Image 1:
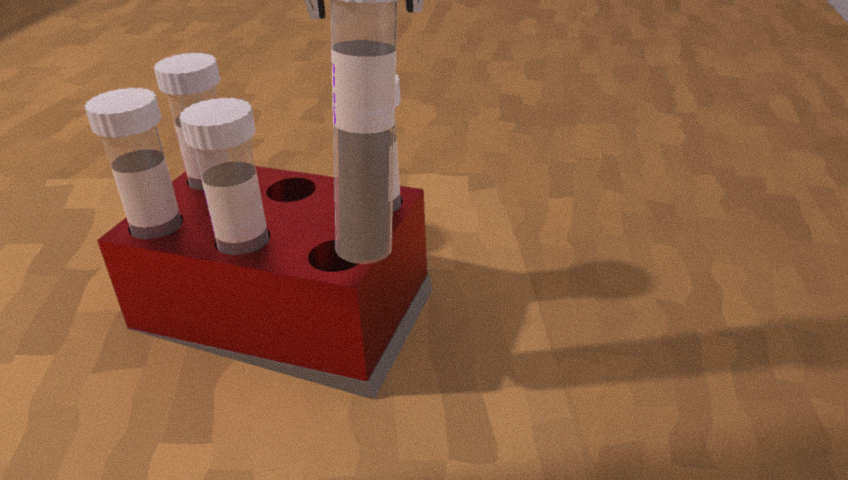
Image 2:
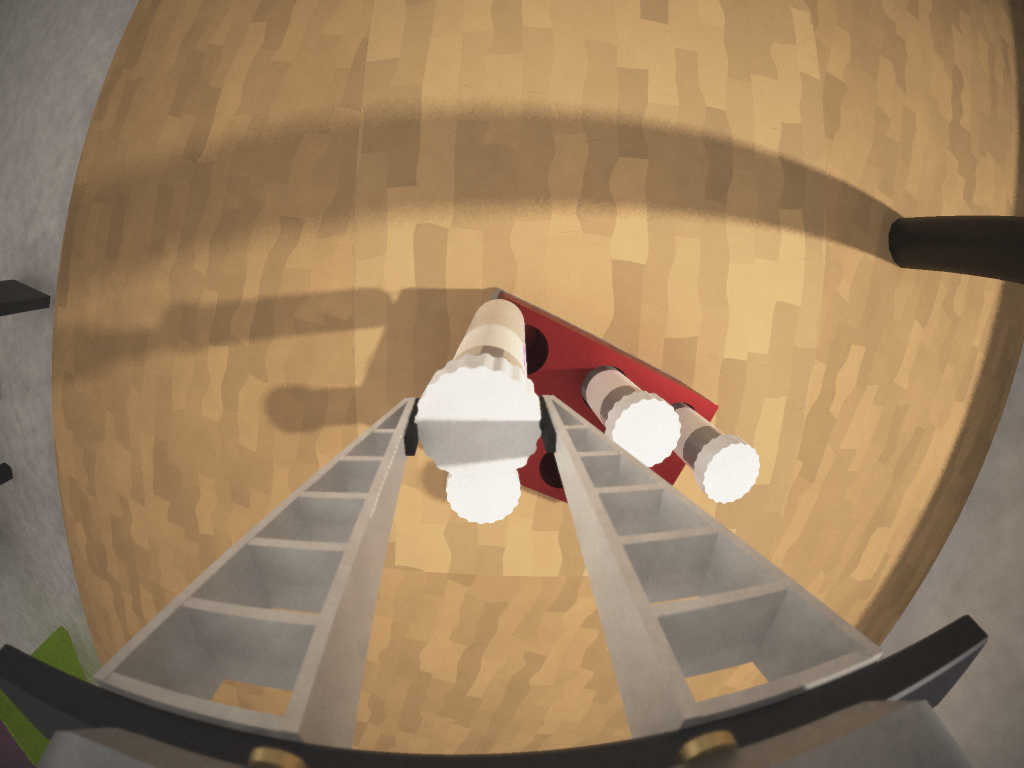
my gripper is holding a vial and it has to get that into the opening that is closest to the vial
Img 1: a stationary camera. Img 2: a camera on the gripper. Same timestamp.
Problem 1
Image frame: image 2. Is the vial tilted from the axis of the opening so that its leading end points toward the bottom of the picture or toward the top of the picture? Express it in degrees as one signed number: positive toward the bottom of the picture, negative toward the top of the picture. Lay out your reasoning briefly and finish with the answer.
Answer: Leading end at (498, 323)
50 mm back along its center line: (493, 350)
If it were straight, that would be at (504, 342)
The difference has a component of 8.6 px toward the bottom of the picture
At about 2.58 px/mm, that's 8.6 / 2.58 = 3.3 mm
Its tail end leans asin(3.3 / 50) = 4° that way, so its leading end points toward the top of the picture
=> -4
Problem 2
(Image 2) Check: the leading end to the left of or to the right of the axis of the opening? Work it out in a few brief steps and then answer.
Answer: Leading end at (498, 323), opening at (522, 350)
Gap along the axis ≈ 11.3 mm
Pushed straight in, it lands at (497, 320)
Its miss has a component of 24.8 px left
Scale that way ≈ 1.95 px/mm
Offset = 24.8 / 1.95 = 12.7 mm
=> Left
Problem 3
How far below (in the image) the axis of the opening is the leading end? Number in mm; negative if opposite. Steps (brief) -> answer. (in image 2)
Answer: Leading end at (498, 323), opening at (522, 350)
Gap along the axis ≈ 11.3 mm
Pushed straight in, it lands at (497, 320)
Its miss has a component of 29.8 px toward the top of the picture
Scale that way ≈ 1.93 px/mm
Offset = 29.8 / 1.93 = 15.4 mm
=> -15.4
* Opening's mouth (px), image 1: (336, 255)
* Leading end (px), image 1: (363, 250)
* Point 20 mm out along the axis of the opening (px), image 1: (332, 218)
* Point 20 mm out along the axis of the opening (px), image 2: (526, 358)
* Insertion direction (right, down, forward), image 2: [-0.07, -0.26, 0.96]
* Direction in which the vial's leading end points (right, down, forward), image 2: [0.02, -0.33, 0.94]
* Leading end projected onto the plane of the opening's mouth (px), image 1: (365, 271)
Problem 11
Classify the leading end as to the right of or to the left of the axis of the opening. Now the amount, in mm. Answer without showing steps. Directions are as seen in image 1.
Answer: 12.3 mm right
